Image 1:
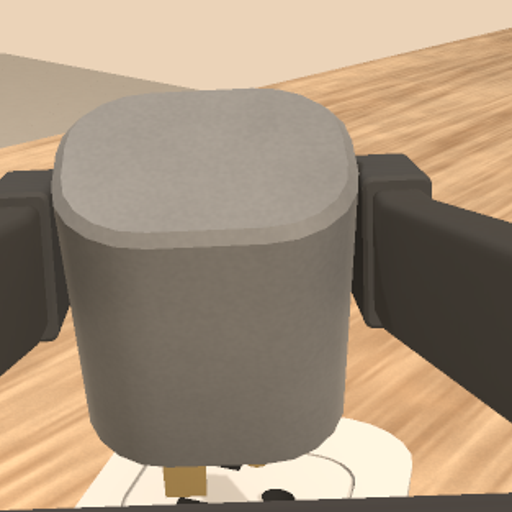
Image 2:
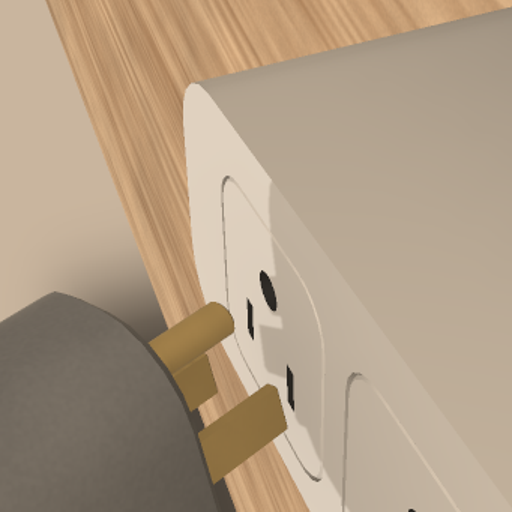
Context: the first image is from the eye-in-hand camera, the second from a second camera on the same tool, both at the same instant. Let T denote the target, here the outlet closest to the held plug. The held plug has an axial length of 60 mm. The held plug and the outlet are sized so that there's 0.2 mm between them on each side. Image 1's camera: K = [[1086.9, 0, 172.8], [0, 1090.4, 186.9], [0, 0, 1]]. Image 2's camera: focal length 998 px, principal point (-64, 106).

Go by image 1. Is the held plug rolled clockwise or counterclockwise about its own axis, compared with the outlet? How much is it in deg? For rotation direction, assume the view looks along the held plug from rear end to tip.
17 degrees counterclockwise
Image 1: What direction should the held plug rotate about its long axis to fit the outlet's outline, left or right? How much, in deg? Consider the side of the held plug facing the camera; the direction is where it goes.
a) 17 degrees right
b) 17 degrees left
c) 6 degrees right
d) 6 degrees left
b
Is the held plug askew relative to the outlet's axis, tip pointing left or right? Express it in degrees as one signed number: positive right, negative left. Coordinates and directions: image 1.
4
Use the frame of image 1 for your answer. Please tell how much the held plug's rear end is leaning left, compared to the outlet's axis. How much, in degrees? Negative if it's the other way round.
4
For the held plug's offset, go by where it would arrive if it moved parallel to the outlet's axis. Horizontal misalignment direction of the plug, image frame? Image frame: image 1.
left
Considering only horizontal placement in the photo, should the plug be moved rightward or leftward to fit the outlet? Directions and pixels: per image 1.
It should be moved rightward.
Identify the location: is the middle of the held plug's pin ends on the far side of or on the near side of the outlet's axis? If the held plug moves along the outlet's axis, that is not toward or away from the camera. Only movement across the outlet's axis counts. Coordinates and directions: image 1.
far side
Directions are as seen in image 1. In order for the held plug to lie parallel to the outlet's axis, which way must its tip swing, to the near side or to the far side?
near side
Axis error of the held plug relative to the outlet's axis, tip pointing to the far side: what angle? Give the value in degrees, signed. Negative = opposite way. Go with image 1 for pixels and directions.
24
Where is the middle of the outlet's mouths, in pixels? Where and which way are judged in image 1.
(241, 490)
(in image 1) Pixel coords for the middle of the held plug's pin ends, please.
(218, 458)
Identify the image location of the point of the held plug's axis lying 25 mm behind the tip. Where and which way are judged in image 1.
(213, 351)
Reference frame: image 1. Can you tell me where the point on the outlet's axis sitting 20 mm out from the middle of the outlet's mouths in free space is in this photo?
(250, 373)
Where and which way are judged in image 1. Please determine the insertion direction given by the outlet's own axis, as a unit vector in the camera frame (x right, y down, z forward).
[-0.05, 0.96, 0.28]
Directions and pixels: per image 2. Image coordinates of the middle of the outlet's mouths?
(268, 324)
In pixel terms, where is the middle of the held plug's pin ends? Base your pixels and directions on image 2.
(234, 354)
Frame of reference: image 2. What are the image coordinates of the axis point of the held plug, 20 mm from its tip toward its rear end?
(117, 434)
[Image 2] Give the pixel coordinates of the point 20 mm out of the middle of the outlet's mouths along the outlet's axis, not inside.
(118, 360)
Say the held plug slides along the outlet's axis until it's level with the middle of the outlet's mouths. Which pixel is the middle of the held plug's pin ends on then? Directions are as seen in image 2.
(269, 345)
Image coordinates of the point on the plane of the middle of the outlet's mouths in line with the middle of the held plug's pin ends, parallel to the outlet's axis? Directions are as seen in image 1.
(217, 484)
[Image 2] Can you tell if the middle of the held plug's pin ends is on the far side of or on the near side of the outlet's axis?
far side
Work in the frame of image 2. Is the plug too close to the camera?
No.
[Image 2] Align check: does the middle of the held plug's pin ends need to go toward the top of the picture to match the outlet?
yes
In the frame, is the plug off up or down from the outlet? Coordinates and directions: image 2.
down
